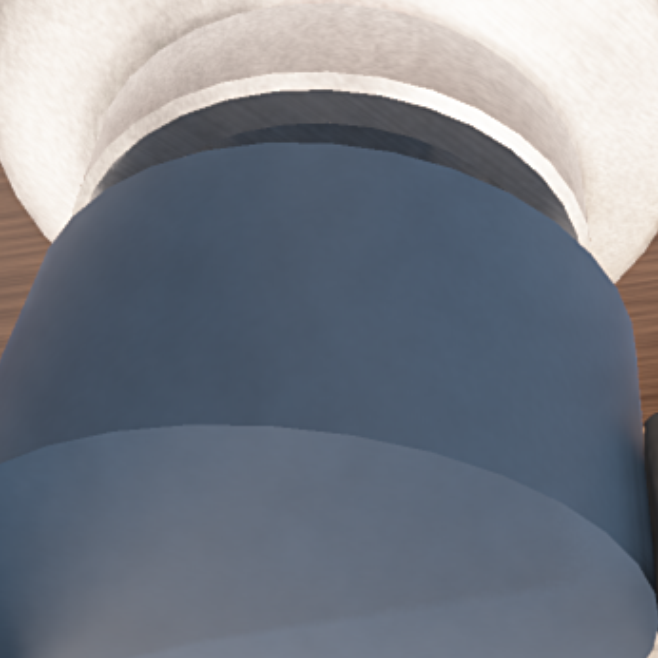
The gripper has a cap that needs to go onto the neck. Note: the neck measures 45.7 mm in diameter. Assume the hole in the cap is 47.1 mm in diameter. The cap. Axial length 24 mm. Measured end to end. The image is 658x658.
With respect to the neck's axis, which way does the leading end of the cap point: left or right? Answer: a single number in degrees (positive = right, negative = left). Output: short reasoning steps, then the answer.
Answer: Leading end at (340, 364)
20 mm back along its center line: (306, 577)
If it were straight, that would be at (322, 577)
The difference has a component of 15.8 px left
At about 13.51 px/mm, that's 15.8 / 13.51 = 1.2 mm
Its tail end leans asin(1.2 / 20) = 3° that way, so its leading end points right
Answer: 3
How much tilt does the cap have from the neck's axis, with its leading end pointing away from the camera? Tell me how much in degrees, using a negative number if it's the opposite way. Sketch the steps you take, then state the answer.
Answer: If it were straight, the cap would be seen about 52° from end-on
It's seen about 53° from end-on
Its tail end leans 53 - 52 = 1° farther from the camera, so its leading end points closer to the camera
Answer: -1
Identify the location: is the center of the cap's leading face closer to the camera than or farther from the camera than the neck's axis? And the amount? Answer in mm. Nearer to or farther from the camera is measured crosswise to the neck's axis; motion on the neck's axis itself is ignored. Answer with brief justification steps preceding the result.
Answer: Leading end at (340, 364), neck at (336, 287)
Gap along the axis ≈ 5.7 mm
Pushed straight on, it lands at (344, 315)
Its miss has a component of 26.9 px farther from the camera
Scale that way ≈ 7.27 px/mm
Offset = 26.9 / 7.27 = 3.7 mm
Answer: 3.7 mm farther
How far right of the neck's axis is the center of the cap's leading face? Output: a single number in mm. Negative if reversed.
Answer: 0.9
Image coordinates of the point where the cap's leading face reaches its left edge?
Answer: (39, 328)
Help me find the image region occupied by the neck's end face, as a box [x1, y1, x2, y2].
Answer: [80, 90, 581, 427]
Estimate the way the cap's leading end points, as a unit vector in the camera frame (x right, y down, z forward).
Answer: [0.03, -0.73, 0.69]
